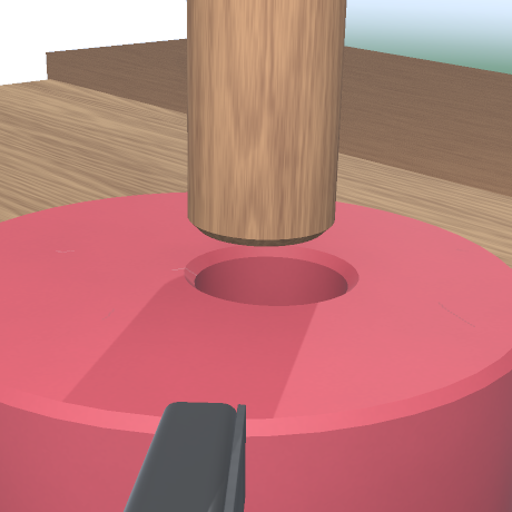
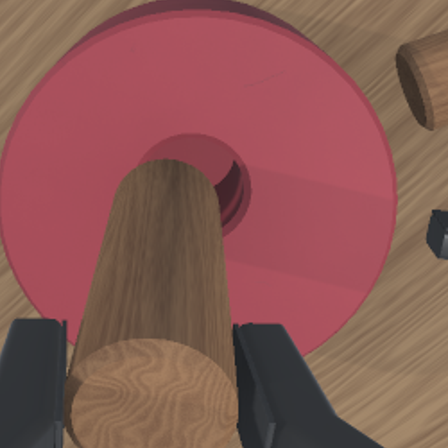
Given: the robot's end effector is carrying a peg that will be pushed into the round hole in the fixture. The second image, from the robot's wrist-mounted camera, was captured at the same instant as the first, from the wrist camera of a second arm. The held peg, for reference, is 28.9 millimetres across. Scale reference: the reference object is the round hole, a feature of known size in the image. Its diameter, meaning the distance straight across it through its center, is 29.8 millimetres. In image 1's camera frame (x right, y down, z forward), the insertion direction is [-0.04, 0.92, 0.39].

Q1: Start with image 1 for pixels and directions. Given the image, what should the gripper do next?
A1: Move the peg 0.0023 m right and 0.0069 m closer to the camera. Then push it straight in.
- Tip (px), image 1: (261, 226)
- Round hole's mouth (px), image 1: (271, 272)
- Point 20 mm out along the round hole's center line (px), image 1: (274, 171)
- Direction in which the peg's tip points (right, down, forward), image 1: [-0.04, 0.92, 0.39]
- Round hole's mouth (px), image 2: (191, 191)
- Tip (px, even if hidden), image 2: (166, 207)
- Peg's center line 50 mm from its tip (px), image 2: (159, 294)
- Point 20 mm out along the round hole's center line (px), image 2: (192, 218)
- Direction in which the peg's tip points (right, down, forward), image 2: [0.13, -0.44, 0.89]
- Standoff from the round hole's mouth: 0.0072 m
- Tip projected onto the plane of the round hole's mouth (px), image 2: (166, 197)
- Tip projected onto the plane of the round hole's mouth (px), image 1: (260, 260)

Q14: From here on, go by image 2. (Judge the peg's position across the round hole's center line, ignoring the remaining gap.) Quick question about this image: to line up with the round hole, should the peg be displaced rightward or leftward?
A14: It should be displaced rightward.

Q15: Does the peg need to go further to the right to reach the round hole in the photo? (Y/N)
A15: Y
